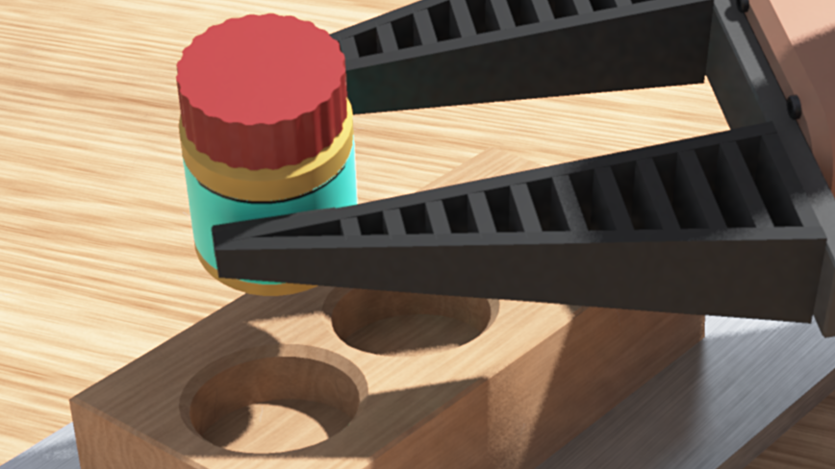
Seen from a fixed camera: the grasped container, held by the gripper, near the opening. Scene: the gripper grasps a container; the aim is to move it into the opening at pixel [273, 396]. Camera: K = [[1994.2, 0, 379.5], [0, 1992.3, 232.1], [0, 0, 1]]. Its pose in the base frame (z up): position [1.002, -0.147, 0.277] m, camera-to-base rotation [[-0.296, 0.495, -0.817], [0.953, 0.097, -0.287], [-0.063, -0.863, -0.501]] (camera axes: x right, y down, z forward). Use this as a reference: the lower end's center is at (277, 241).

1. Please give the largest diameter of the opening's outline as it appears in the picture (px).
171 px
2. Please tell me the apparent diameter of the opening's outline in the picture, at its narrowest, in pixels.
96 px
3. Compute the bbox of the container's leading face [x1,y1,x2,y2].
[204, 190, 349, 295]
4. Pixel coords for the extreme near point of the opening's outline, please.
(278, 446)
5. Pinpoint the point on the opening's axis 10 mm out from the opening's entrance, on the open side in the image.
(269, 356)
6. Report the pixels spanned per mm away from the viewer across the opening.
2.7
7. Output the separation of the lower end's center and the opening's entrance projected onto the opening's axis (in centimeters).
2.58 cm
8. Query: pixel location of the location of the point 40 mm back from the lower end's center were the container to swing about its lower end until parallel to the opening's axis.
(259, 71)
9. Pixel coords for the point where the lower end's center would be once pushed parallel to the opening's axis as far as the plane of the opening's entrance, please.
(287, 343)
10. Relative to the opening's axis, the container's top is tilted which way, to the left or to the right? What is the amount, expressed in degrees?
0 deg
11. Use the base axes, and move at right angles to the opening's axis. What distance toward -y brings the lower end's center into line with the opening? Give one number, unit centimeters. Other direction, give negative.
-0.39
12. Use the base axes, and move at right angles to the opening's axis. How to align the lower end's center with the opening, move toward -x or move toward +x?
+x
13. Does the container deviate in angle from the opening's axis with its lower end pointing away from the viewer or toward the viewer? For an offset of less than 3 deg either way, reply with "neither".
Away
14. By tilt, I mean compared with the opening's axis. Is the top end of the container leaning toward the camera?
Yes
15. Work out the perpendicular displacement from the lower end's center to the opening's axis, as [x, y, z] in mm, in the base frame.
[19.7, 3.9, 0.0]
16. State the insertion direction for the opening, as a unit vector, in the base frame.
[0.00, 0.00, -1.00]
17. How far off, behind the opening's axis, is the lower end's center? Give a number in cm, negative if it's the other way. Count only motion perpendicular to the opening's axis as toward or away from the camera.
1.96
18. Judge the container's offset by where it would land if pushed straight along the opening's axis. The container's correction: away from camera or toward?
Toward the camera.
